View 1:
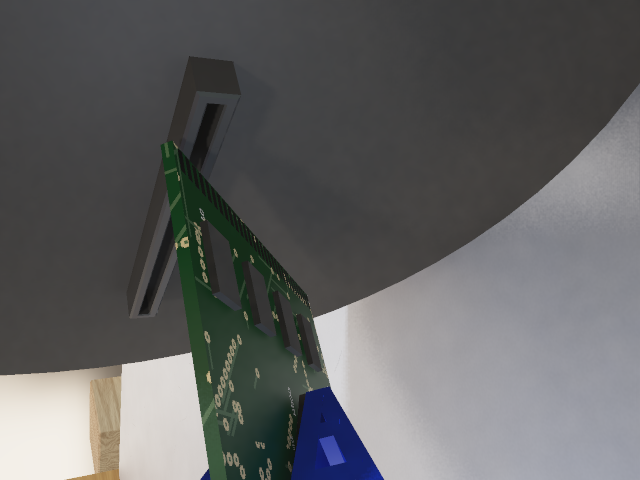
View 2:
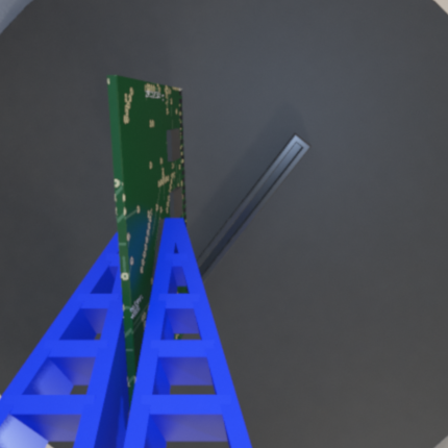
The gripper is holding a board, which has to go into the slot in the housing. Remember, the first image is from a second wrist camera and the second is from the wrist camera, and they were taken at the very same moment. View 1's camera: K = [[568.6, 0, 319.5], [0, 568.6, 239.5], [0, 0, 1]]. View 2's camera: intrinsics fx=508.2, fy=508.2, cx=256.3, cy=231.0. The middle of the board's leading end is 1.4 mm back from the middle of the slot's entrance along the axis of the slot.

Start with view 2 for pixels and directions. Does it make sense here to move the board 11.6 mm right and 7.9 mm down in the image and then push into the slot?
Not yet. Twist the board 38 deg clockwise, as seen from its tail end. Then make that move, and push it straight in.
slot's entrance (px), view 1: (170, 237)
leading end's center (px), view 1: (254, 240)
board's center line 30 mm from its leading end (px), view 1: (292, 411)
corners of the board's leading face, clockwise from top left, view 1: (164, 148), (176, 143), (305, 292), (298, 295)
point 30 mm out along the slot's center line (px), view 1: (199, 420)
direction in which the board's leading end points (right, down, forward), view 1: [-0.24, -0.86, 0.45]
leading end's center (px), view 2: (183, 210)
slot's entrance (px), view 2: (227, 237)
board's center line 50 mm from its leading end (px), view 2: (129, 265)
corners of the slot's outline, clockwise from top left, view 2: (294, 144), (301, 149), (165, 322), (159, 318)
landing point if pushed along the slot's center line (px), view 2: (184, 209)
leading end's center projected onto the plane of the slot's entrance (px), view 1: (252, 233)

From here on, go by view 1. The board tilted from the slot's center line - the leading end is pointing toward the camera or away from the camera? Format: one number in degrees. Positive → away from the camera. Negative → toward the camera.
0
